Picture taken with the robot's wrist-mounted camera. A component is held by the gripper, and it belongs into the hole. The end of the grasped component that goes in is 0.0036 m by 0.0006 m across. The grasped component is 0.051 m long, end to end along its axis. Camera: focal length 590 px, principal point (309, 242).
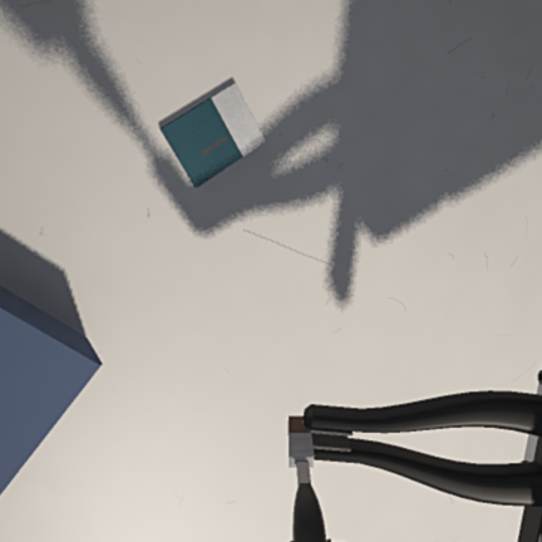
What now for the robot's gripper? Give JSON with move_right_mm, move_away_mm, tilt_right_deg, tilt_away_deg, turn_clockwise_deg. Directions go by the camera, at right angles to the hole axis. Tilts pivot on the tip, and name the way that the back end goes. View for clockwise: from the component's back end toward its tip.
{"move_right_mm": -0.2, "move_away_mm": 0.0, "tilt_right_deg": -1, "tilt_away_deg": 0, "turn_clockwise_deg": 0}
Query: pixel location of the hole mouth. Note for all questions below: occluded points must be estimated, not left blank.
(301, 462)
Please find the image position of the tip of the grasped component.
(302, 462)
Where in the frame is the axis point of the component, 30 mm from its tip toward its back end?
(308, 534)
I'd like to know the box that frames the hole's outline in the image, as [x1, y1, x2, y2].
[294, 460, 308, 464]
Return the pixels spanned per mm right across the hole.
3.6
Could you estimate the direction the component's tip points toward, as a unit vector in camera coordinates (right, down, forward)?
[-0.06, -0.17, 0.98]
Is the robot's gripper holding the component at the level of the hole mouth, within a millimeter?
Yes
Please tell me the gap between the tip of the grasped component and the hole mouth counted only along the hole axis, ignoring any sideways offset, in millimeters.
0 mm
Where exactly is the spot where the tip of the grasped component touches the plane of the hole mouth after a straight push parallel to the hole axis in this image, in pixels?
(302, 462)
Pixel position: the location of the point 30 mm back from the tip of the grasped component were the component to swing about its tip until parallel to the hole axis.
(307, 534)
